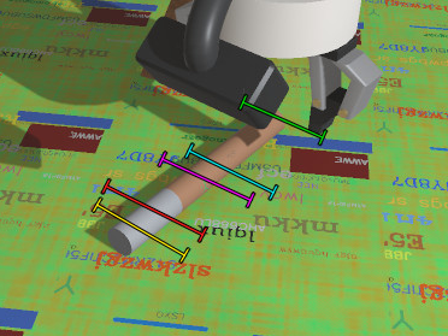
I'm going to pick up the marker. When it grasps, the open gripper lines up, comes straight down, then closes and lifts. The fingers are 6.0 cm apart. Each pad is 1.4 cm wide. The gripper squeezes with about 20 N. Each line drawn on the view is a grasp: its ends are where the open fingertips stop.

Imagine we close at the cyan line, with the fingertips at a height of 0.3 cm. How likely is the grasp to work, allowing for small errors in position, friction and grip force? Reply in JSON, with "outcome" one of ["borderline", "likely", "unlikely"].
{"outcome": "likely"}
